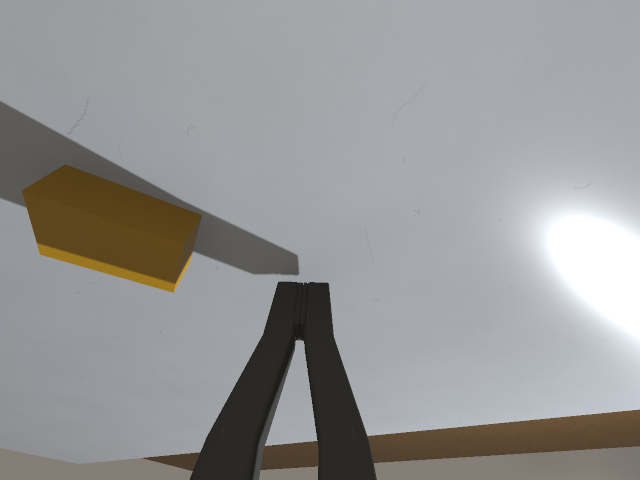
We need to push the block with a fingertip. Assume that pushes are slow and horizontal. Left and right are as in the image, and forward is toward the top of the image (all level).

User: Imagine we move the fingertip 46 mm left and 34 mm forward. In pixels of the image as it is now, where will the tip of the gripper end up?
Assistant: (181, 233)

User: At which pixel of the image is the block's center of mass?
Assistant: (124, 234)

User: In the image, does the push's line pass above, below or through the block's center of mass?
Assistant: Above it

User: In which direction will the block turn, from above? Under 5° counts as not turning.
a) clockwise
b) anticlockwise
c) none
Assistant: b

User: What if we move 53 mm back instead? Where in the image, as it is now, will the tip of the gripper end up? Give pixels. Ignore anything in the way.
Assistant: (307, 347)
